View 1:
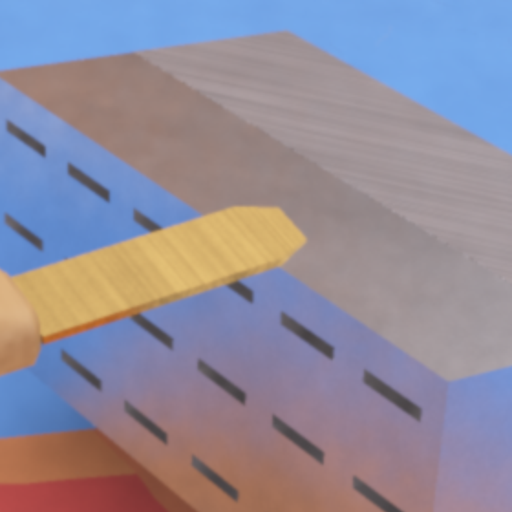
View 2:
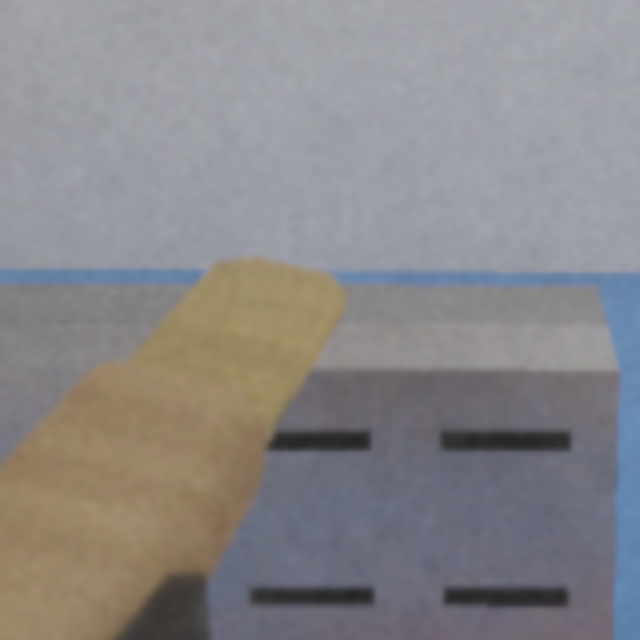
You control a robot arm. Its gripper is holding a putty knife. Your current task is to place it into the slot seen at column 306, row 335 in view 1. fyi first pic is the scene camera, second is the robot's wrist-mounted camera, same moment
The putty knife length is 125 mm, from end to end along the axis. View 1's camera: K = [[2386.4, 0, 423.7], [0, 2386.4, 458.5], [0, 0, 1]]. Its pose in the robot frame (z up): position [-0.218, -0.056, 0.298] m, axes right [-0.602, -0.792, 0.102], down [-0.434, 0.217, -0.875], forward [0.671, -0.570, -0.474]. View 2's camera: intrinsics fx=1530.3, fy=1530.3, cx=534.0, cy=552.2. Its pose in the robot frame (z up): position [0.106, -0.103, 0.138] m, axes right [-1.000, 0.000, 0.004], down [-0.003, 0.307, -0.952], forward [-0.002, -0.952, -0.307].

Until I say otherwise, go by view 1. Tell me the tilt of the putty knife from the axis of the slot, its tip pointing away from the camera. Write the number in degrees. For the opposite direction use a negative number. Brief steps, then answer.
If it were straight, the putty knife would be seen about 57° from end-on
It's seen about 65° from end-on
Its tail end leans 65 - 57 = 8° further from the camera, so its tip points nearer to the camera
Answer: -8

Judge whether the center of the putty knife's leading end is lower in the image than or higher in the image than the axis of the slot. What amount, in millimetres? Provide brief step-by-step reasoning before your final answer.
Tip at (292, 224), slot at (306, 335)
Gap along the axis ≈ 6.2 mm
Pushed straight in, it lands at (317, 219)
Its miss has a component of 111.0 px toward the top of the picture
Scale that way ≈ 4.91 px/mm
Offset = 111.0 / 4.91 = 22.6 mm
Answer: 22.6 mm higher

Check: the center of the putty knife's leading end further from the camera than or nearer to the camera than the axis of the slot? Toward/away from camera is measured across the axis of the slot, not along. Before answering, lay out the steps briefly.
View 1: tip at (292, 224), slot at (306, 335)
View 2: tip at (292, 268), slot at (305, 440)
Let g be the gap along the axis, d the offset away from view 1's camera, and s the offset downward in view 1
s ≈ -22.6 mm
In view 1 it looks -2.1 mm out along the axis: 0.84 g + 0.54 d + 0.01 s = -2.1
In view 2 it looks -19.7 mm out along the axis: 0.28 g + 0.84 d + 0.46 s = -19.7
Solving: g = 6.2 mm, d = -13.2 mm
Answer: Nearer

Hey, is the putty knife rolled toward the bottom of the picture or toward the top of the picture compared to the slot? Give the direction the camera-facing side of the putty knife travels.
Down

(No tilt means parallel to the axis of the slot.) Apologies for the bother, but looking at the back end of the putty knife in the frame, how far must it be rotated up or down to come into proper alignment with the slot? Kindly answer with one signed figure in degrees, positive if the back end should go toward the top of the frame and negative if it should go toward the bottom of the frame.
+6°

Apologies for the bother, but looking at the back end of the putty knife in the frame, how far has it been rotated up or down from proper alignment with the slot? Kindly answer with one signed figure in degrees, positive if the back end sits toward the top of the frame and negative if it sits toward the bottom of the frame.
-6°

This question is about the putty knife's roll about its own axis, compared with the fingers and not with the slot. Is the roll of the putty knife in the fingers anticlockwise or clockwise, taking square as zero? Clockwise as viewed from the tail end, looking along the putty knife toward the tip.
Clockwise
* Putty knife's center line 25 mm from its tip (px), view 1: (182, 260)
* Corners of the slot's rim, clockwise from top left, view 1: (281, 310), (334, 347), (333, 361), (280, 323)
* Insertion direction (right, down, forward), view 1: [0.79, -0.22, 0.57]
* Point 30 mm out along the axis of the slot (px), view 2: (272, 495)
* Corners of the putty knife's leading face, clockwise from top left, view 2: (254, 256), (331, 273), (330, 280), (254, 263)
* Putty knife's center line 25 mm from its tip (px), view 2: (250, 326)
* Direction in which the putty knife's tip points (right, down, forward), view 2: [0.07, -0.45, 0.89]
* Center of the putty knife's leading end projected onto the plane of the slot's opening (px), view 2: (299, 262)

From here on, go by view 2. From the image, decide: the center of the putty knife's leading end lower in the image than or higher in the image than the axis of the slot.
Higher
